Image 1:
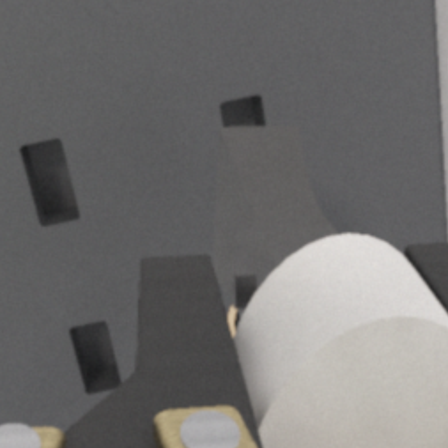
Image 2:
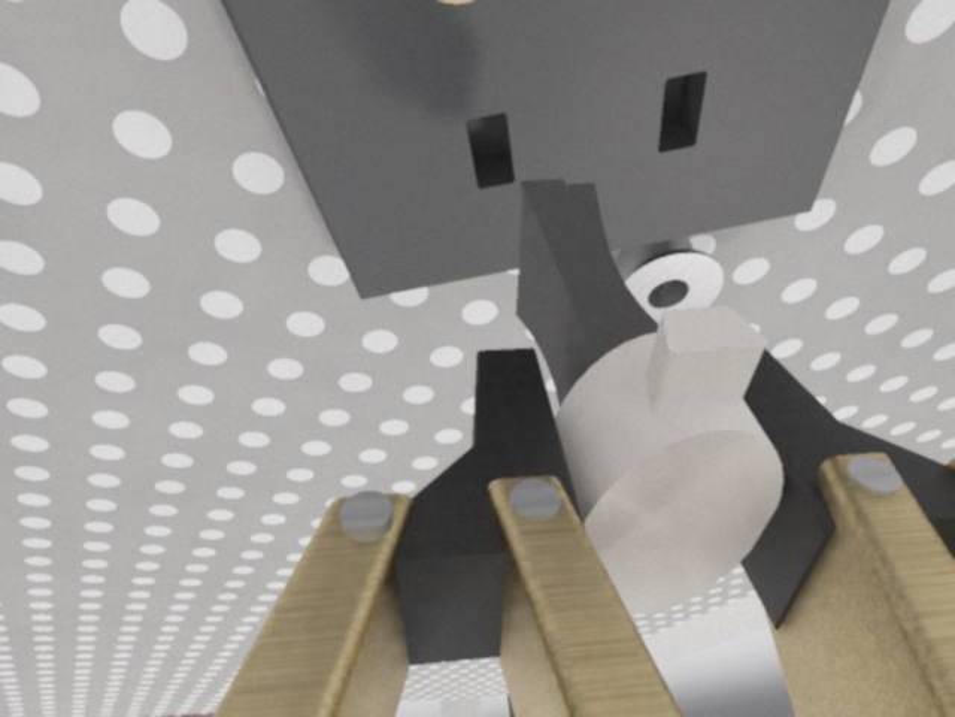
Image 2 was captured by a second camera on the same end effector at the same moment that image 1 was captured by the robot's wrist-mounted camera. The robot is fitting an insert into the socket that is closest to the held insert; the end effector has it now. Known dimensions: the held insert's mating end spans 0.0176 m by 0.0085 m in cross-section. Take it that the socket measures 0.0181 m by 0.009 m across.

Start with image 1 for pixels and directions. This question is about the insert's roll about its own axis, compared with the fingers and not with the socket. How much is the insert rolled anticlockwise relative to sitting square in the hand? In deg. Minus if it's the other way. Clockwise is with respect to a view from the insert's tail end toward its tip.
0

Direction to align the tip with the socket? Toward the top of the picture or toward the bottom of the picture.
up

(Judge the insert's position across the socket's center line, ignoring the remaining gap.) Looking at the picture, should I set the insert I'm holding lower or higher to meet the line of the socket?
higher

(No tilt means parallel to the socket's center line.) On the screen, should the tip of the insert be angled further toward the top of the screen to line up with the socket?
No

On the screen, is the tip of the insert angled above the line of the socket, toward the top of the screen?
Yes

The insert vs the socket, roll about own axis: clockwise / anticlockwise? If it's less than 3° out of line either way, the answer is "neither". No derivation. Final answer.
clockwise

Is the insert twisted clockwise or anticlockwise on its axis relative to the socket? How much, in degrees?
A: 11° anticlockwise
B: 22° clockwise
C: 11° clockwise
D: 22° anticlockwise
C

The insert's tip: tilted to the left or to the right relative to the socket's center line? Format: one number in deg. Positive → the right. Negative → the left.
+1

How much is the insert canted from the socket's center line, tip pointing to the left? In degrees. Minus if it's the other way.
-1

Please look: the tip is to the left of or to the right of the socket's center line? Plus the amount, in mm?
6 mm left

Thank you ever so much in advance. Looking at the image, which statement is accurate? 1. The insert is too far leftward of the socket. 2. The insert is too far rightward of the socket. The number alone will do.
1
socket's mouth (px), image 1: [246, 141]
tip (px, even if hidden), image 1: [240, 175]
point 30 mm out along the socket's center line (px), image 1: [279, 170]
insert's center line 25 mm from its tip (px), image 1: [267, 241]
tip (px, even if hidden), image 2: [538, 219]
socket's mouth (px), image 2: [491, 153]
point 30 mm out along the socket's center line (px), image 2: [511, 243]
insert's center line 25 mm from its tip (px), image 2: [569, 293]
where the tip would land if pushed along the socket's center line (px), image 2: [518, 145]
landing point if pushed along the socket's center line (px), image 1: [219, 149]

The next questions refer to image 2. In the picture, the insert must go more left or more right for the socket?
More left

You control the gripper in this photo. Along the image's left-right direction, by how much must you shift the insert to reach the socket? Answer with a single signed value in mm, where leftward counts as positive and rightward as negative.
+6 mm

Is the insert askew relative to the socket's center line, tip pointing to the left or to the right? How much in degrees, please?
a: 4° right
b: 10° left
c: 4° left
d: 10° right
c

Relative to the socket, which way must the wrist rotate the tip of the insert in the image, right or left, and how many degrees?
Right, 4 degrees
